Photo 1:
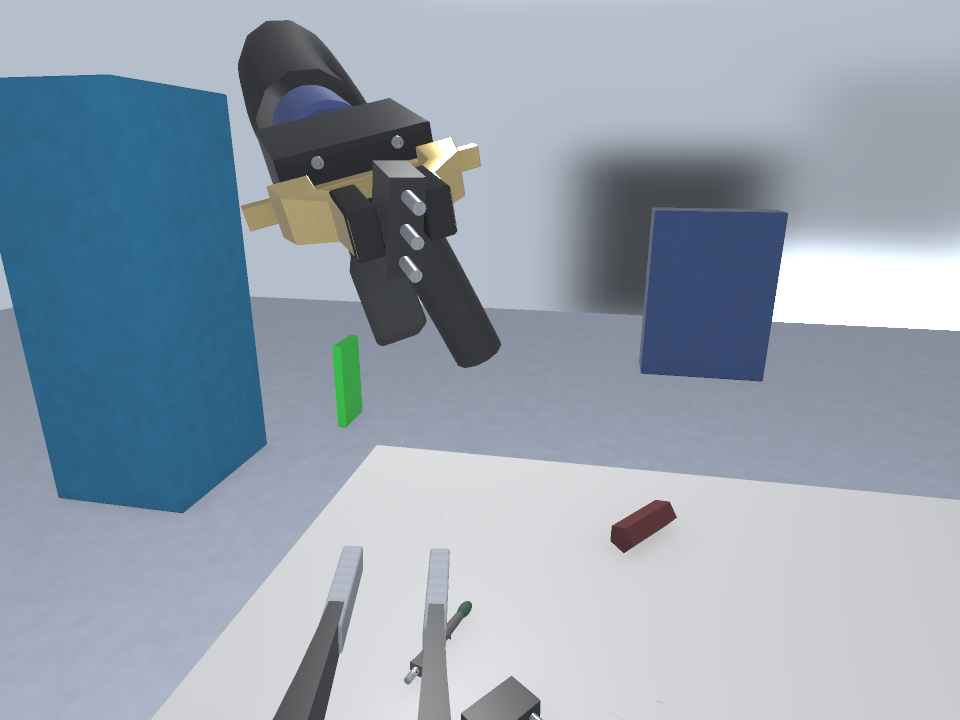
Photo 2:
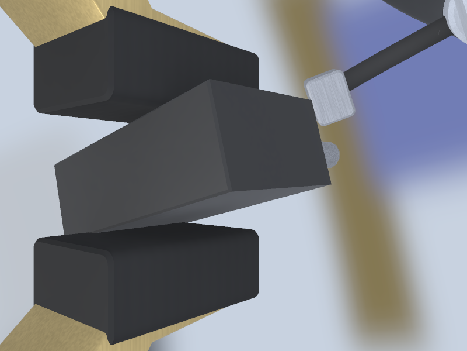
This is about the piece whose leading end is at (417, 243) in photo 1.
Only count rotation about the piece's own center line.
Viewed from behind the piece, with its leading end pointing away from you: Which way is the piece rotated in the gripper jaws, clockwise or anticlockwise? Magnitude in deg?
14° anticlockwise

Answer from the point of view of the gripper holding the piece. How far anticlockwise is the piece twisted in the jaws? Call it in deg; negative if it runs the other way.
+14
